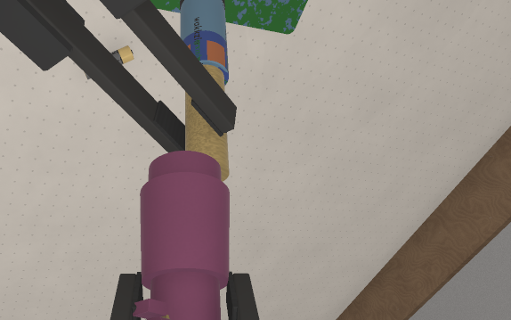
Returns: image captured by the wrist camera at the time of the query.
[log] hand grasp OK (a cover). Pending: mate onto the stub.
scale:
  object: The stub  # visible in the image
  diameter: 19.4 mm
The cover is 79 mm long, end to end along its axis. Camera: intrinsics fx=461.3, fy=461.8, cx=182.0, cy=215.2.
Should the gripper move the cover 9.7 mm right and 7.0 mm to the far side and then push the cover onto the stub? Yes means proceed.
Yes. It's already straight, so go ahead.
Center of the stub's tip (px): (207, 174)
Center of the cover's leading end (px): (184, 170)
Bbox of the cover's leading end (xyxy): [148, 150, 220, 188]
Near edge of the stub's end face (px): (207, 162)
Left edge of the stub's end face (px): (185, 174)
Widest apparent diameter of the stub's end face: 44 px
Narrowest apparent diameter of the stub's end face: 23 px
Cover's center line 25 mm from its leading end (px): (184, 223)
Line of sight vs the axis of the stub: 59 degrees
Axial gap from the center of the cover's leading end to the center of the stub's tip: 2.1 mm
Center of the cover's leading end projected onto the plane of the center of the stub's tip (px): (184, 166)
